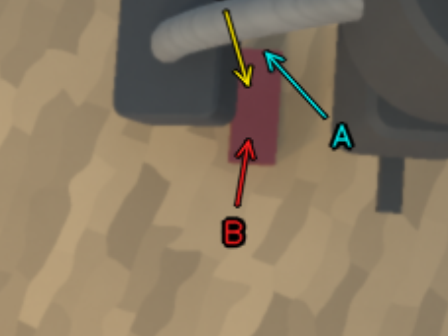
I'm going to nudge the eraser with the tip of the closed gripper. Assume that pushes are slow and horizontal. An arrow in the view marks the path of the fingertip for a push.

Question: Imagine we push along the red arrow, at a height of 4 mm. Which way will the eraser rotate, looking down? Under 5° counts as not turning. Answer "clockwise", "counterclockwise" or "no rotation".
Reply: no rotation

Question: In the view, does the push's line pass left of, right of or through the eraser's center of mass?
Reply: Through it

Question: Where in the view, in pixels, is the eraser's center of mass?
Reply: (255, 107)

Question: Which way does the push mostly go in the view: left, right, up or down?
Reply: up
